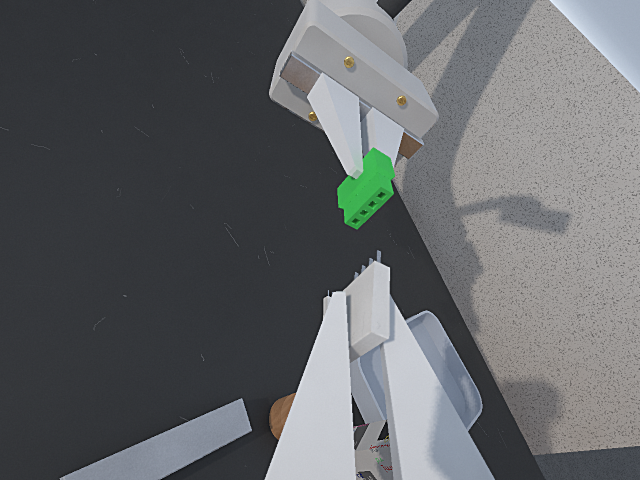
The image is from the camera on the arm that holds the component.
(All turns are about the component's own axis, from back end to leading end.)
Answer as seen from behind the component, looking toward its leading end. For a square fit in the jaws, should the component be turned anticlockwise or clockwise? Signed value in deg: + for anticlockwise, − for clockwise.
28.5
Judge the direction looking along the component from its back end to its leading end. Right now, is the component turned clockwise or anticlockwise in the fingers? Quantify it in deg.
Clockwise, 28.5°
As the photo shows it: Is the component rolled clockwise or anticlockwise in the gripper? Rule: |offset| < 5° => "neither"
Clockwise
